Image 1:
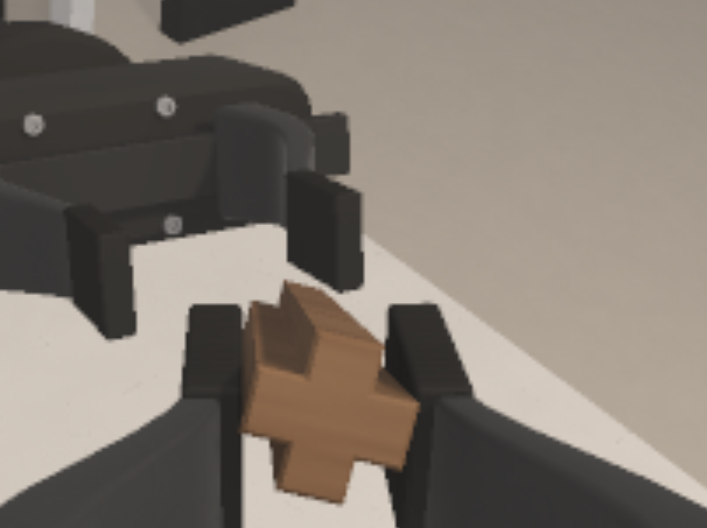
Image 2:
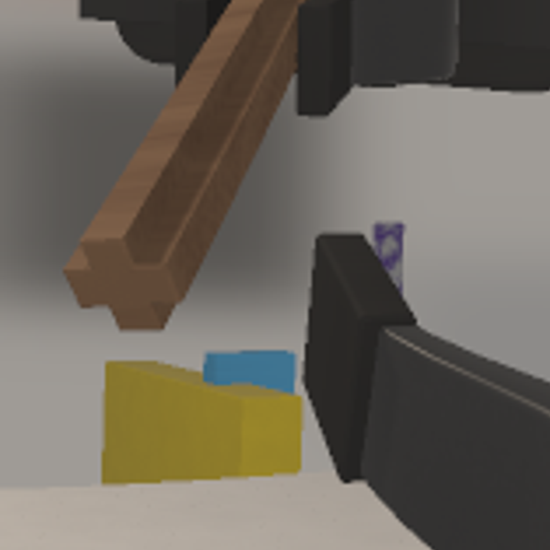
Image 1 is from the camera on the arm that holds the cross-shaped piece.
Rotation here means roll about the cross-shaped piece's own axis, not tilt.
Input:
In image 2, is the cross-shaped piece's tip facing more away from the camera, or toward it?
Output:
toward

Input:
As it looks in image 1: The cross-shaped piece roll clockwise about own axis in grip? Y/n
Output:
yes

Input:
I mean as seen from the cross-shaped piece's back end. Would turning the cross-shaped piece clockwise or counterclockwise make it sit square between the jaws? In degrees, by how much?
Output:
counterclockwise, 14 deg

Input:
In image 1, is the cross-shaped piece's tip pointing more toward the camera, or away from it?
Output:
away

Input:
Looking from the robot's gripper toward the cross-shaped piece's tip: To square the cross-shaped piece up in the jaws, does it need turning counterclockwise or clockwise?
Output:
counterclockwise
